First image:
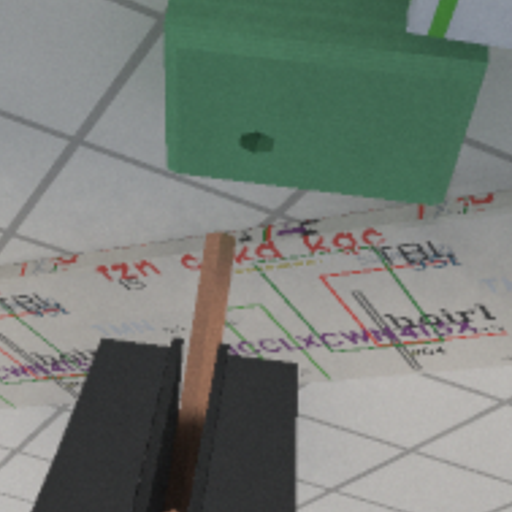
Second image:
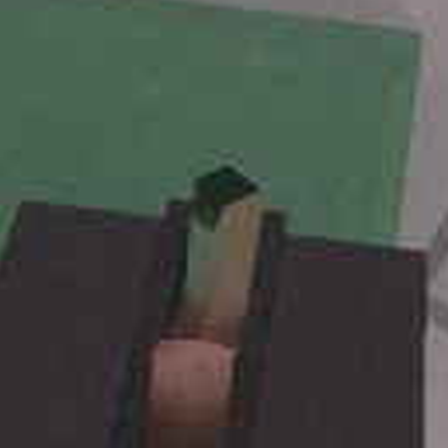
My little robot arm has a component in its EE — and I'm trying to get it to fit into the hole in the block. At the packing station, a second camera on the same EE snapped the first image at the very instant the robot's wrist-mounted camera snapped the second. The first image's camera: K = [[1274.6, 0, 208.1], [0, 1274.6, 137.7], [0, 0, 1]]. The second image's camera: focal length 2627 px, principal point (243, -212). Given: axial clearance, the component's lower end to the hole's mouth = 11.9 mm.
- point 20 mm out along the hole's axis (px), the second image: (191, 286)
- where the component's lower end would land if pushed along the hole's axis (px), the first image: (234, 148)
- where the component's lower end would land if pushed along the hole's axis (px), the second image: (267, 179)
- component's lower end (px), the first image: (221, 238)
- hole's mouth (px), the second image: (224, 201)

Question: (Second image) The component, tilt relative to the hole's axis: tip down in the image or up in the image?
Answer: down

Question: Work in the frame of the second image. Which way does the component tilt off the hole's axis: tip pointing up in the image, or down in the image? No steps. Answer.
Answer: down
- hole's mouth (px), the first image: (256, 142)
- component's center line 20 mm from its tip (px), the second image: (221, 309)

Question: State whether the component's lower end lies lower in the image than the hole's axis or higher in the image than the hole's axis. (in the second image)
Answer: higher

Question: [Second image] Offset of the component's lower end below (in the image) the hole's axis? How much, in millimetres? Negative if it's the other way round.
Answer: -1

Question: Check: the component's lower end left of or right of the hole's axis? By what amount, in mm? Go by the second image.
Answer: 3 mm right

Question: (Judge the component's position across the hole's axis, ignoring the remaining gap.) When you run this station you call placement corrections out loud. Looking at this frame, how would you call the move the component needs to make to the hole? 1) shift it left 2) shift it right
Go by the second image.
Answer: 1
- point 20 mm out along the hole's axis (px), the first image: (234, 299)
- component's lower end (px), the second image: (252, 226)

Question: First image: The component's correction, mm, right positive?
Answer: 2 mm

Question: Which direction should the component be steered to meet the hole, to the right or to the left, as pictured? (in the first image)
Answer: It should be steered to the right.
